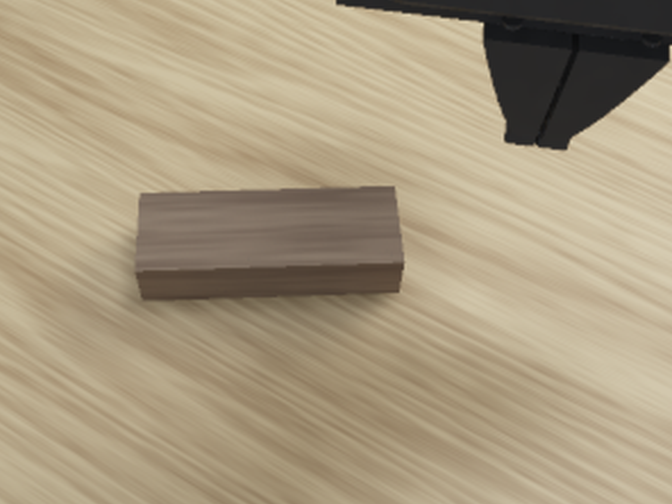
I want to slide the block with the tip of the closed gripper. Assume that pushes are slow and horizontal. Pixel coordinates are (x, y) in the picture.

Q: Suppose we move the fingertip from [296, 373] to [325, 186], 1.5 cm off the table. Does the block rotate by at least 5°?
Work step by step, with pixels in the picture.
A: In the picture, it goes mostly up.
The center of mass is at [269, 243]. Projected to the push's height, it's at [269, 235].
The push's line passes right of the center of mass.
Pushing up, right of the center of mass, turns it counterclockwise.
Answer: Yes
